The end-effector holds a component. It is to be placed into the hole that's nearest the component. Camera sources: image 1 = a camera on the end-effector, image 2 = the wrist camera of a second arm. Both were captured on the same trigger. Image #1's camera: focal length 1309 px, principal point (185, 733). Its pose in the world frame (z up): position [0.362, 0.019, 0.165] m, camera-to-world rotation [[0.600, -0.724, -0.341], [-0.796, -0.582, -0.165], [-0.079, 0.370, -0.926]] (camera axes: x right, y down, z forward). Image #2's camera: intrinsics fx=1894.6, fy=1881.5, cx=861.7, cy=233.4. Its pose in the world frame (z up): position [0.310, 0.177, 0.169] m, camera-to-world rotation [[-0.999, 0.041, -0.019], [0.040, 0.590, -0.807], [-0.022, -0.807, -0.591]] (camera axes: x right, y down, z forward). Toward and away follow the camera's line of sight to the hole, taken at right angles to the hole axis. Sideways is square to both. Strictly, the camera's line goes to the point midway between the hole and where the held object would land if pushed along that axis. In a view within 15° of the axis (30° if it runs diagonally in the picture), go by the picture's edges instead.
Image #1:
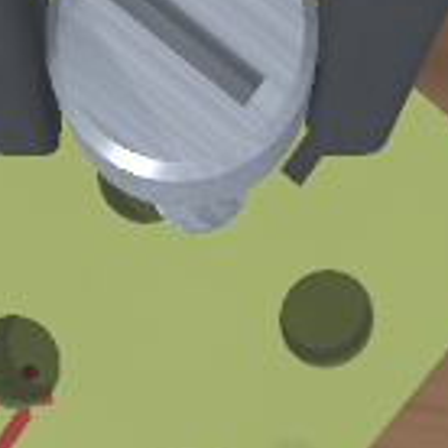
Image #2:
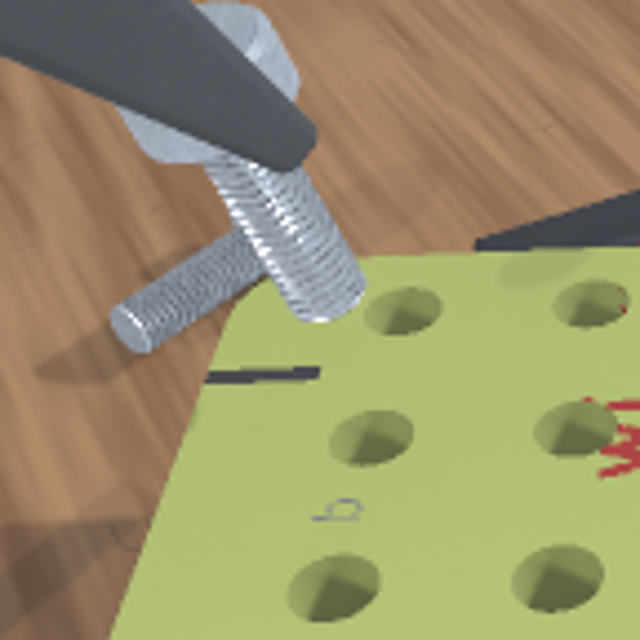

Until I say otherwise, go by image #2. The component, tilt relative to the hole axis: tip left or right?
right
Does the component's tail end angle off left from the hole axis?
yes
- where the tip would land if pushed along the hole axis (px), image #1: (210, 186)
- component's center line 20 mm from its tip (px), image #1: (189, 101)
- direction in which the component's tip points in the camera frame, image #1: [0.04, -0.15, 0.99]
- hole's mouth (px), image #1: (145, 171)
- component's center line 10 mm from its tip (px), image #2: (288, 224)
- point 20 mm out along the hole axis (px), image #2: (334, 283)
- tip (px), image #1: (199, 183)
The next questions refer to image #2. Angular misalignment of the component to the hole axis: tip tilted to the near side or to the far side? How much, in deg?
far side, 2.4°
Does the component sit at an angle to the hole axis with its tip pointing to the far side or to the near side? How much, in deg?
far side, 2.4°
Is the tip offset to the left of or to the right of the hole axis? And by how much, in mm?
left, 1 mm
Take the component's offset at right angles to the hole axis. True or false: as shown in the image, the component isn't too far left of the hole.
False
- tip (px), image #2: (330, 296)
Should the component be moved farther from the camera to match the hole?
No
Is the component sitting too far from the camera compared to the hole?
Yes
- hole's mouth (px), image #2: (371, 437)
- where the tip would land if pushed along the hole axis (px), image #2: (356, 403)
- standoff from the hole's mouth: 14 mm
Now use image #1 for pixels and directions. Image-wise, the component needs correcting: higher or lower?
Higher
